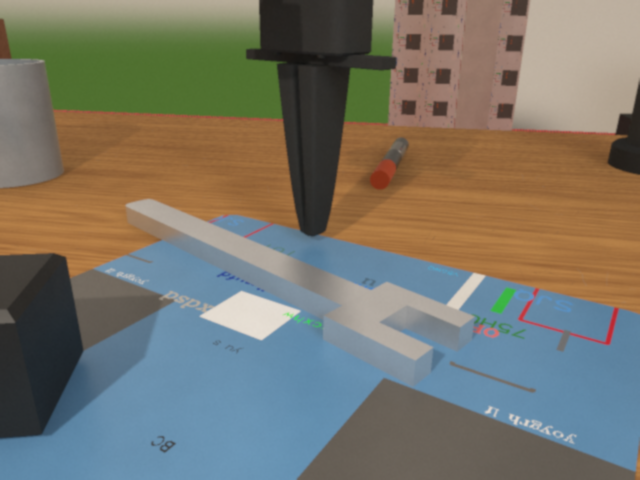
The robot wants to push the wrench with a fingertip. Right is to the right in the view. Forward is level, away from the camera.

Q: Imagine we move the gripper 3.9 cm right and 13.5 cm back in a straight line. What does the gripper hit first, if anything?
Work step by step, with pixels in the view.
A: Path of the gripper's tip: (313, 233) to (409, 360)
Height above the table: 0.6 cm to 0.6 cm
After 7.6 cm, a finger hits the wrench at (354, 283).
Answer: The wrench
